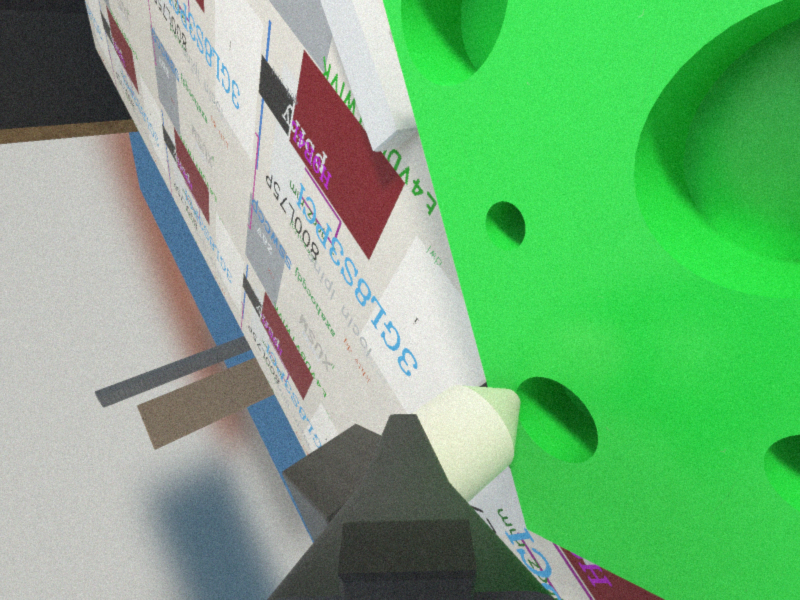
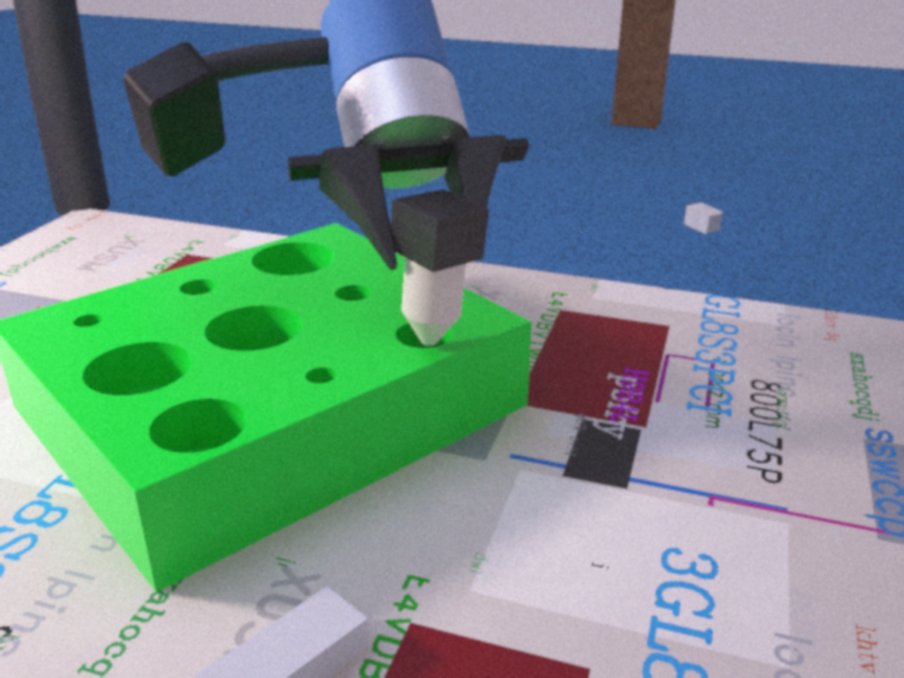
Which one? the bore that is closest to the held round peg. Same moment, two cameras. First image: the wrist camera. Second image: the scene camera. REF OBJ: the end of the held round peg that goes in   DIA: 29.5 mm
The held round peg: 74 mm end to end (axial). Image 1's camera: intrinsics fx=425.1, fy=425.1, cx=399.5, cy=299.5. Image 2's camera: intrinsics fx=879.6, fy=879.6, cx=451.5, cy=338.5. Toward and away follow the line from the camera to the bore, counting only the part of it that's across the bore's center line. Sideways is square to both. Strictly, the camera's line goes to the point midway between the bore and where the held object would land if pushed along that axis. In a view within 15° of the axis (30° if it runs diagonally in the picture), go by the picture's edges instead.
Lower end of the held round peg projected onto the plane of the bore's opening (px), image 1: (517, 394)
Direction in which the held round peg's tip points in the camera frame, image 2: [-0.09, 0.88, 0.46]
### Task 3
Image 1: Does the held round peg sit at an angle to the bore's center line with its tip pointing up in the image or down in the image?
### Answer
Up
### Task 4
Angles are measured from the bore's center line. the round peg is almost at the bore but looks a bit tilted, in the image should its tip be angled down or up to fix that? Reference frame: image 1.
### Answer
its tip should be angled down.
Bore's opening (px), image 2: (423, 334)
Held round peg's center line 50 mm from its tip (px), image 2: (436, 250)
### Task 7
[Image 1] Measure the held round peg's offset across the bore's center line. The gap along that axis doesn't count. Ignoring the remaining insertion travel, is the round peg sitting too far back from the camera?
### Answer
Yes.
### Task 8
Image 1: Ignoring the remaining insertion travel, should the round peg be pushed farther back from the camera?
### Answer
No.
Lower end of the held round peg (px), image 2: (428, 342)
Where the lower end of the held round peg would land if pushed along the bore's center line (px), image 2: (428, 347)
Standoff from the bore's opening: 2.9 mm
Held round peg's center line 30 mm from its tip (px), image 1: (448, 448)
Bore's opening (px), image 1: (553, 419)
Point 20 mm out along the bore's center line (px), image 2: (423, 299)
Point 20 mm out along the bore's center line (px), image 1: (513, 451)
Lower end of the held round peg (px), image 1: (511, 398)
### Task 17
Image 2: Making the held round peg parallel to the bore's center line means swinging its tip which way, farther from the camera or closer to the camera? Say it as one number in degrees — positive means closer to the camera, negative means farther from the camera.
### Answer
-1
